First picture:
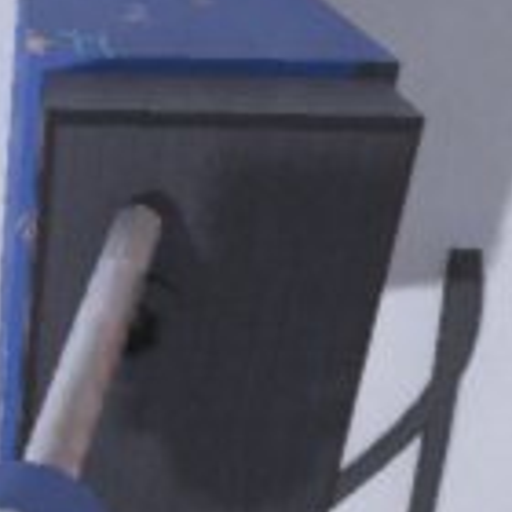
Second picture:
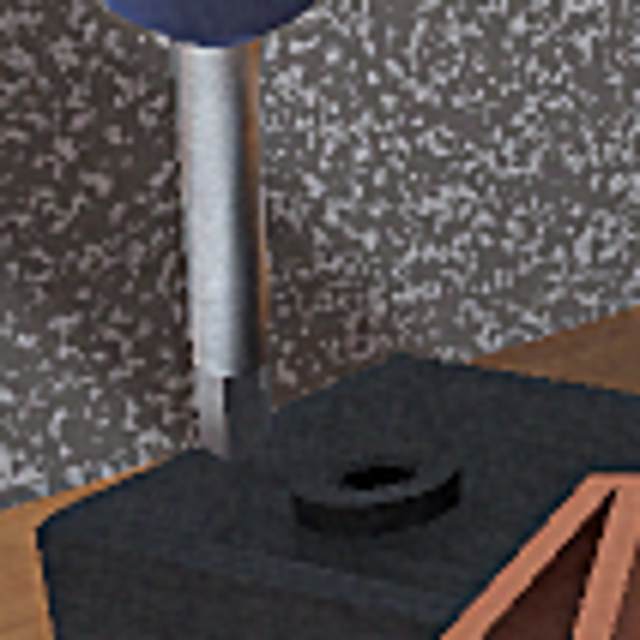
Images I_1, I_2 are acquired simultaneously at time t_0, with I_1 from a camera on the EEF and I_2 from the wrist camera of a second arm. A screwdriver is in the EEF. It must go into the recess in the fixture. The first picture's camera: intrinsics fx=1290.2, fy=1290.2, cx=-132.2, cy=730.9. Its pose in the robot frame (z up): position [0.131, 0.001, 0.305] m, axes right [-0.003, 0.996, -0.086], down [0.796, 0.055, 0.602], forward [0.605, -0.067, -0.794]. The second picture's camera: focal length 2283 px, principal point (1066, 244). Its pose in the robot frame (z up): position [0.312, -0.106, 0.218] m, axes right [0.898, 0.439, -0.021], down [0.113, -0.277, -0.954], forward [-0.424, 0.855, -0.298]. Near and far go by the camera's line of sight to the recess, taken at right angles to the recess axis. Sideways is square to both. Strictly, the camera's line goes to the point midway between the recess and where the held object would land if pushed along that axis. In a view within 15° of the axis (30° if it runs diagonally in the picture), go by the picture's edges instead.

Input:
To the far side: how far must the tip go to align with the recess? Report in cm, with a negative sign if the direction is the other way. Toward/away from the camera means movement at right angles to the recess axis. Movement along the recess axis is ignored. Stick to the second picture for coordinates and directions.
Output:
-0.88
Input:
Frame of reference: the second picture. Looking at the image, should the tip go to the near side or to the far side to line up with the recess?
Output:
near side
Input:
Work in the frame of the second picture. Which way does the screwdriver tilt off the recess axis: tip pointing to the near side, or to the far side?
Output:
far side
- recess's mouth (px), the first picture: (134, 333)
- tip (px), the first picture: (138, 223)
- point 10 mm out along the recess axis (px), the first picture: (140, 364)
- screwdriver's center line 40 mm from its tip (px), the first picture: (49, 471)
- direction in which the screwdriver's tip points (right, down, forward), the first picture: [0.33, -0.81, 0.48]
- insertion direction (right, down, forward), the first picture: [0.09, -0.60, 0.79]
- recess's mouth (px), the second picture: (374, 472)
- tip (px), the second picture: (236, 439)
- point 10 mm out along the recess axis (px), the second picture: (360, 355)
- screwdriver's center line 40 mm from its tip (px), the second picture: (215, 47)
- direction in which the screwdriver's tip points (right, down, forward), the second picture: [-0.19, 0.75, 0.63]
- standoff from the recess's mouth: 0.11 cm
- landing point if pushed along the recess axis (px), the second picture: (238, 452)
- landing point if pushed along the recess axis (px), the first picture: (138, 220)
